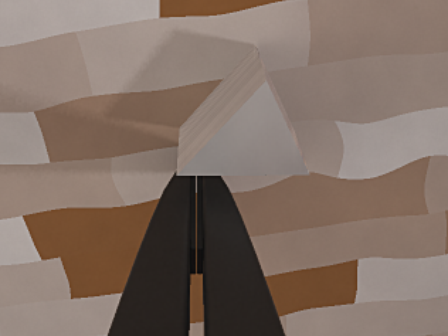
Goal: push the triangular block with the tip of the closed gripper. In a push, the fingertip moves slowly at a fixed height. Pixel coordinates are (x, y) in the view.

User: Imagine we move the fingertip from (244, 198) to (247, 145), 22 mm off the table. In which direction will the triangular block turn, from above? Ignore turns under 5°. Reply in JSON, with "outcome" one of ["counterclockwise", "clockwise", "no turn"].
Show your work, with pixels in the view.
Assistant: In the view, it goes mostly up.
The center of mass is at (246, 121). Projected to the push's height, it's at (247, 130).
The push's line passes through the center of mass.
Pushing up, through the center of mass, slides it with almost no turn.
Answer: {"outcome": "no turn"}
